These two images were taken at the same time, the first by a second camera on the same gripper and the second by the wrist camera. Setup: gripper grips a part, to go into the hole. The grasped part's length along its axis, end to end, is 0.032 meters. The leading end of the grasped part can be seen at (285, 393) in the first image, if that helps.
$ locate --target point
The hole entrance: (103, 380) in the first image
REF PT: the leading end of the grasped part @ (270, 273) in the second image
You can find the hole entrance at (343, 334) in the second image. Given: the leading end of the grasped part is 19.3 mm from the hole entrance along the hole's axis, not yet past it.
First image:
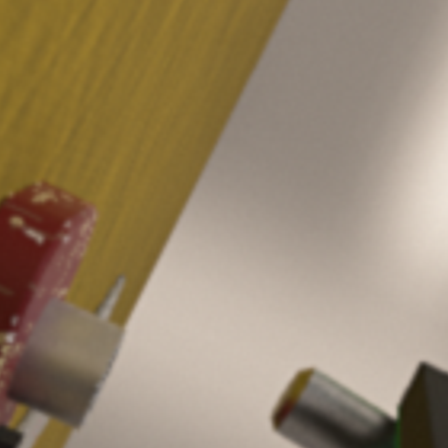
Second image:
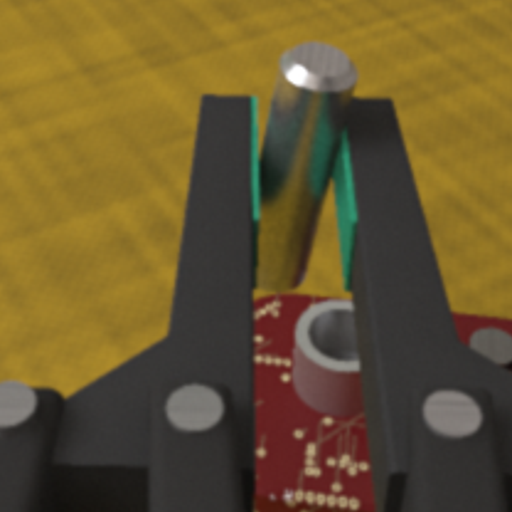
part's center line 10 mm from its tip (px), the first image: (359, 440)
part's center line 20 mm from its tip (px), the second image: (300, 147)
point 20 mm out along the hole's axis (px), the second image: (354, 226)
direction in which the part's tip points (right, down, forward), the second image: [-0.14, 0.81, 0.57]
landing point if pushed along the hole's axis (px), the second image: (265, 378)
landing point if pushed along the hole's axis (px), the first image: (126, 320)

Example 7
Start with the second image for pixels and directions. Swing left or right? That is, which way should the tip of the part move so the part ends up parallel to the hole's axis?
right

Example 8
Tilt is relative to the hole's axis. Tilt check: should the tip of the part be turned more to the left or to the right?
right

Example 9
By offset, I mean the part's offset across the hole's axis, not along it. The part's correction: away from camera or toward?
Away from the camera.

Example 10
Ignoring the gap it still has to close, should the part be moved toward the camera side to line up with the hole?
No

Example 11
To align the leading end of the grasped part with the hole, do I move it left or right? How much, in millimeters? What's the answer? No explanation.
10.0 mm right

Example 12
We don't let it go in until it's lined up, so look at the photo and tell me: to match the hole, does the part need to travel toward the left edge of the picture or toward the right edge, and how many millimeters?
Toward the right edge, 10.0 mm

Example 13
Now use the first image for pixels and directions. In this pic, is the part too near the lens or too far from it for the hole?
Too near

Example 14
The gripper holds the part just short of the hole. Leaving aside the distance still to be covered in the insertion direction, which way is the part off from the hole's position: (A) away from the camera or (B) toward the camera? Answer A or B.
B
